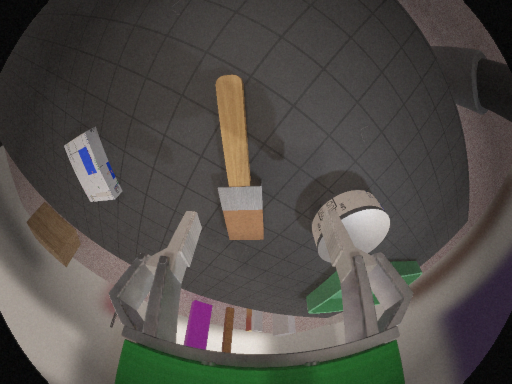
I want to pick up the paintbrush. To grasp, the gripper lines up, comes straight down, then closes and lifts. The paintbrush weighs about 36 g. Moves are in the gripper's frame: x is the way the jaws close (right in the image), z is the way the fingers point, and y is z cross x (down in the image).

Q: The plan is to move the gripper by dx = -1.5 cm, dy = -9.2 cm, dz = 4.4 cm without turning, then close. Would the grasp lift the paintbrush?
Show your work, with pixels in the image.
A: Open fingertips: (179, 82) and (300, 75)
Their height above the table: 0.8 cm
Way in: clear.
The fingers overlap it by 0.4 cm from their tips.
Width at the pads: 1.7 cm
Once gripped, the pads press on it head-on.
Weight: about 36 g
Center of mass: (240, 185), 8.9 cm horizontally from the middle of where it's gripped
The pads can hold that.
Answer: Yes
